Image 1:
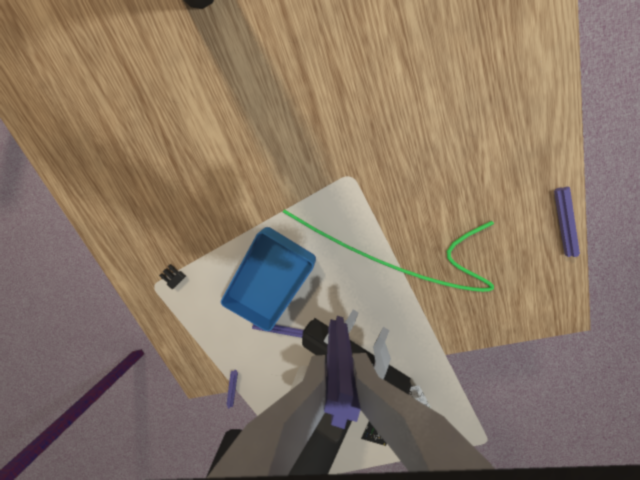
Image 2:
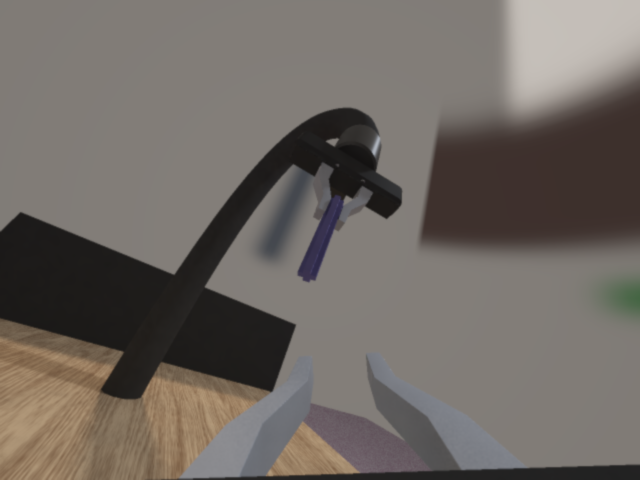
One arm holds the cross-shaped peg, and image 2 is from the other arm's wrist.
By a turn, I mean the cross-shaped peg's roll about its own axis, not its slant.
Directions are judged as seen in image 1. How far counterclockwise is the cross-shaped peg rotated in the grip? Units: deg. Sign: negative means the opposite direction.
-19

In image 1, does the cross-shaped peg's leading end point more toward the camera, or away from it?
Away

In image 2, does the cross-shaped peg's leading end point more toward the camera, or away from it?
Toward
